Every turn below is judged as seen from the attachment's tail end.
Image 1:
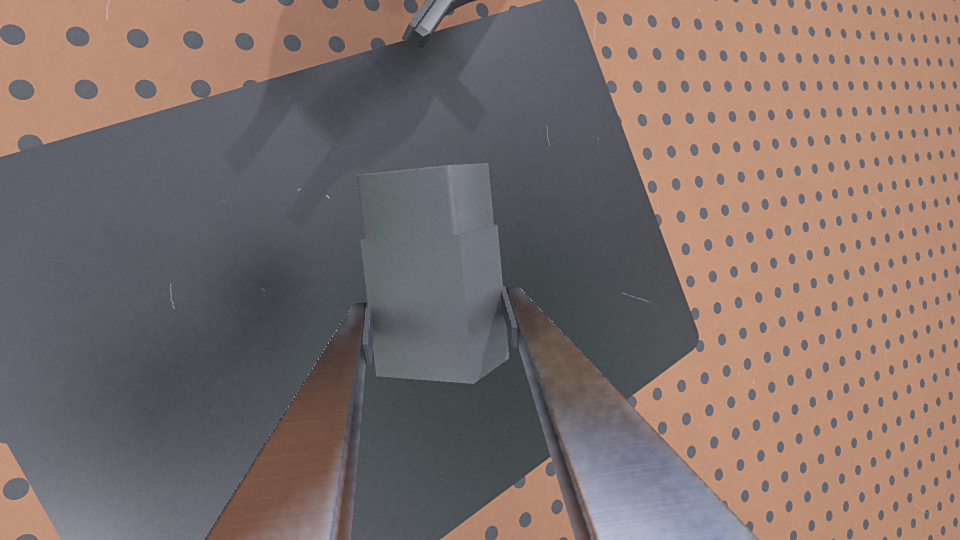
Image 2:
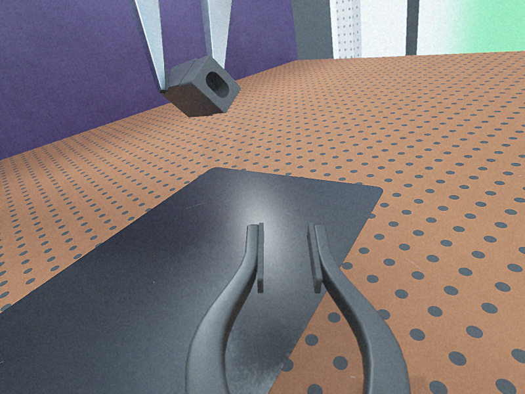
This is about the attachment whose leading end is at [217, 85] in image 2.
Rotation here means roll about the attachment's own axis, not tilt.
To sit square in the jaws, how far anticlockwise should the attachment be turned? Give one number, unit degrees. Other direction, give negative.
-32
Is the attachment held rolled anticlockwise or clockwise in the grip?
anticlockwise
